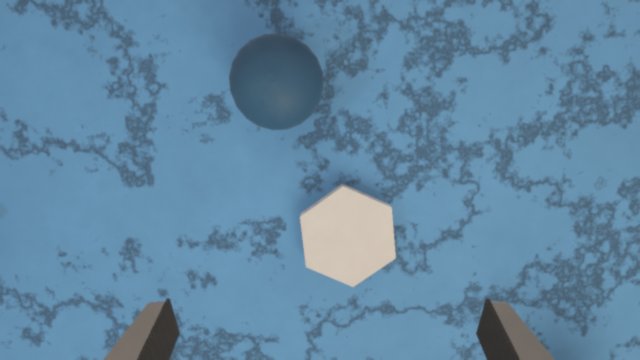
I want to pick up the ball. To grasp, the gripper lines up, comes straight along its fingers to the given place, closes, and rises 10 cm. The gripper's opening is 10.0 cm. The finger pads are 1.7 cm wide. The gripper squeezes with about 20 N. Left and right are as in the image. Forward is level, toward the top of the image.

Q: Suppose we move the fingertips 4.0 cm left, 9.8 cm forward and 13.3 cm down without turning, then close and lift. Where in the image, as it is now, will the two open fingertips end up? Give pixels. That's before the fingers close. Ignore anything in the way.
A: [186, 65] and [342, 63]

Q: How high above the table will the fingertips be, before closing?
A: 5.8 cm

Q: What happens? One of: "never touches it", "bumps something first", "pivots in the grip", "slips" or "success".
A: slips

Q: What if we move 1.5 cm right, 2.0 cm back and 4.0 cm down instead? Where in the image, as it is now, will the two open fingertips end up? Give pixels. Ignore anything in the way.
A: [246, 311] and [473, 312]

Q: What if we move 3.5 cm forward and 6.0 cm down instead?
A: [220, 181] and [433, 180]
